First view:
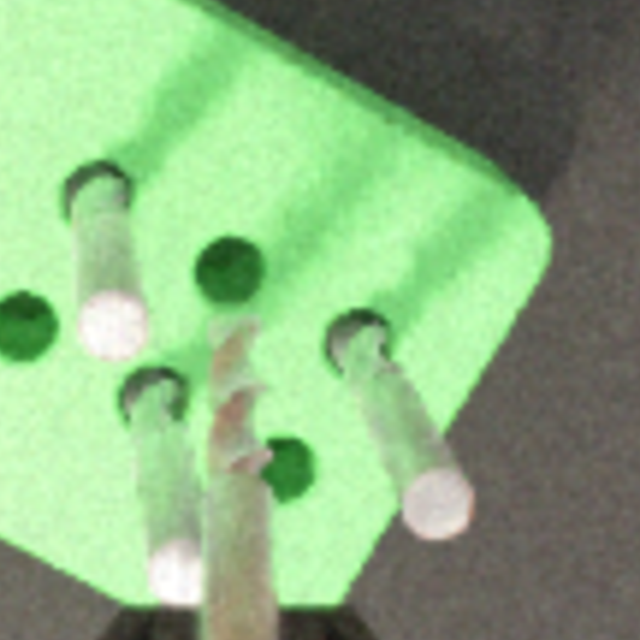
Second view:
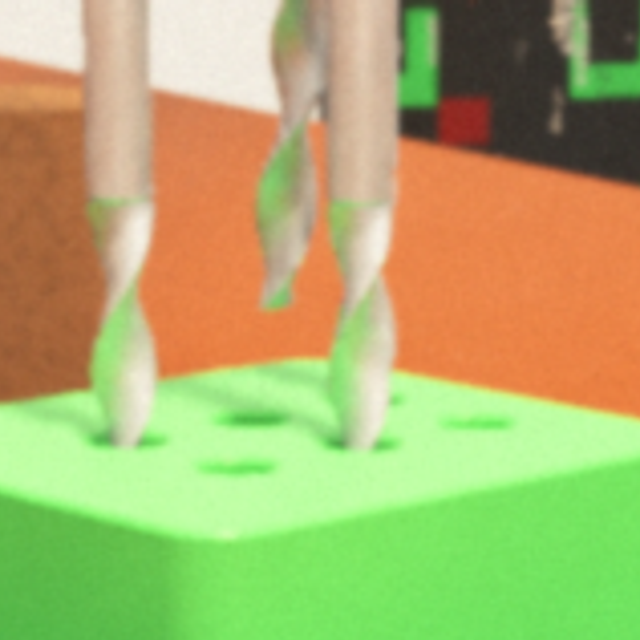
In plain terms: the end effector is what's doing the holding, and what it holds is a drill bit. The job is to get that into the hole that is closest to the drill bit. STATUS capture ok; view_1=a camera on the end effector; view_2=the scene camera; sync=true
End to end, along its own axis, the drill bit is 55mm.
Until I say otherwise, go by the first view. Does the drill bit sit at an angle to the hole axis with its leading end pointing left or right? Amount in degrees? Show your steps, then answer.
Leading end at (238, 325)
30 mm back along its center line: (238, 499)
If it were straight, that would be at (275, 439)
The difference has a component of 36.0 px left
At about 15.85 px/mm, that's 36.0 / 15.85 = 2.3 mm
Its tail end leans asin(2.3 / 30) = 4° that way, so its leading end points right
Answer: Right, 4°
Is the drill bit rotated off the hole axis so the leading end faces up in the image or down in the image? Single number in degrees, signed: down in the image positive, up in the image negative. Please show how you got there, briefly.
Leading end at (238, 325)
30 mm back along its center line: (238, 499)
If it were straight, that would be at (275, 439)
The difference has a component of 60.2 px down in the image
At about 15.24 px/mm, that's 60.2 / 15.24 = 4.0 mm
Its tail end leans asin(4.0 / 30) = 8° that way, so its leading end points up in the image
Answer: -8
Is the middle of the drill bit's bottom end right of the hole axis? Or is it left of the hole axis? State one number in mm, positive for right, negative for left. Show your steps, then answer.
Leading end at (238, 325), hole at (230, 272)
Gap along the axis ≈ 8.5 mm
Pushed straight in, it lands at (230, 299)
Its miss has a component of 0.2 px left
Scale that way ≈ 13.01 px/mm
Offset = 0.2 / 13.01 = 0.0 mm
Answer: 0.0
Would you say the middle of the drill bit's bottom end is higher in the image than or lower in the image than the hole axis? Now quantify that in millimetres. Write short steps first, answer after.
Leading end at (238, 325), hole at (230, 272)
Gap along the axis ≈ 8.5 mm
Pushed straight in, it lands at (230, 299)
Its miss has a component of 27.4 px down in the image
Scale that way ≈ 12.71 px/mm
Offset = 27.4 / 12.71 = 2.2 mm
Answer: Lower, 2.2 mm
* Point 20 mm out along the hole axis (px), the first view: (251, 335)
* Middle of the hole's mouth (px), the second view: (249, 418)
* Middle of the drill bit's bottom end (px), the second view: (276, 302)
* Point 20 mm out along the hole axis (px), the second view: (245, 138)
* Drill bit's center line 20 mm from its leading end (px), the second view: (303, 21)
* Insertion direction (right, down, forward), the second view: [-0.02, 0.94, 0.35]
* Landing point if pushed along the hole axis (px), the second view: (277, 420)
